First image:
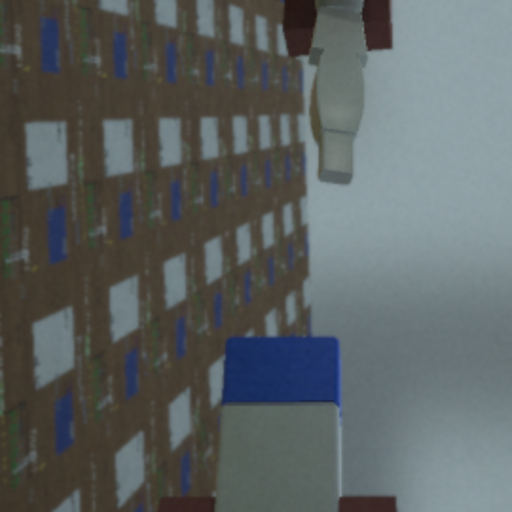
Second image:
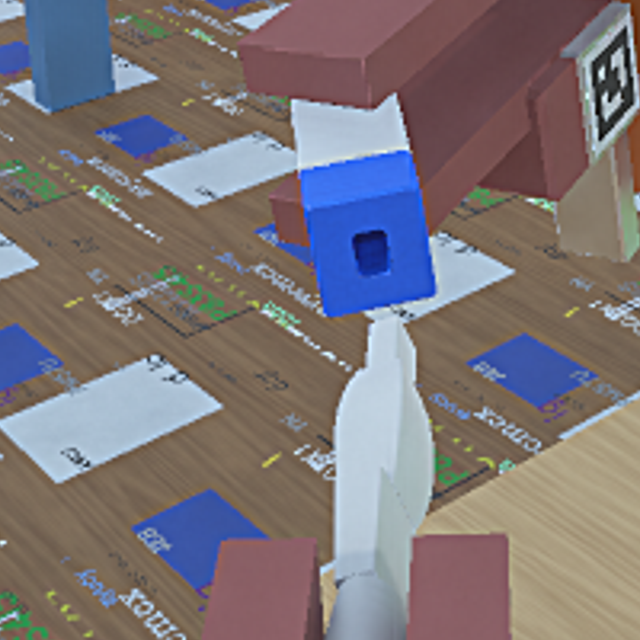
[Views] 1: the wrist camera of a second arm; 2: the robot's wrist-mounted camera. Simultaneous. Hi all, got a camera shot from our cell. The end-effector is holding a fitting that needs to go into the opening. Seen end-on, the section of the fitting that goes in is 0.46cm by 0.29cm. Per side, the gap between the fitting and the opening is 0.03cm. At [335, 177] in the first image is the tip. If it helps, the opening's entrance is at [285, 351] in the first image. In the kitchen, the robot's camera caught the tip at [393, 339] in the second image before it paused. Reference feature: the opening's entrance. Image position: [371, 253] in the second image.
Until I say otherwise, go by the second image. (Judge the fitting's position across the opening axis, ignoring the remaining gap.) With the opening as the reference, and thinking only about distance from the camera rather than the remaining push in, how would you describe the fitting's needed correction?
Further from the camera
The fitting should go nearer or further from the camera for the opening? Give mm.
Further, 6.1 mm.
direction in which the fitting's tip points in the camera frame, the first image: [0.00, 0.77, -0.64]
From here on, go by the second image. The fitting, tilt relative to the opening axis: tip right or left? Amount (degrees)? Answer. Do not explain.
right, 9°
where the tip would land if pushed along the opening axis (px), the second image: [366, 201]
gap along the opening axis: 24.1 mm
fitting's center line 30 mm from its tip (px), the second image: [373, 593]
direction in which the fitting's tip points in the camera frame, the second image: [0.01, -0.37, 0.93]
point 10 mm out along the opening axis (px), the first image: [288, 276]
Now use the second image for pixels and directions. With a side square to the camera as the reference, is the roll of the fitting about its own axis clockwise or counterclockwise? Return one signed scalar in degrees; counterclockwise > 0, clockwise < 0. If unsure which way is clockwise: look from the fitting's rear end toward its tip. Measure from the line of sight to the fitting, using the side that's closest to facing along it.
26
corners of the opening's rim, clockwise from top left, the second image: [351, 235], [384, 228], [392, 272], [359, 278]
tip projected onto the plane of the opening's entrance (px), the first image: [334, 350]
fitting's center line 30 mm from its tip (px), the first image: [338, 23]
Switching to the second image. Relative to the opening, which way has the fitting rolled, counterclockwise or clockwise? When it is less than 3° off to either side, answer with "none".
counterclockwise
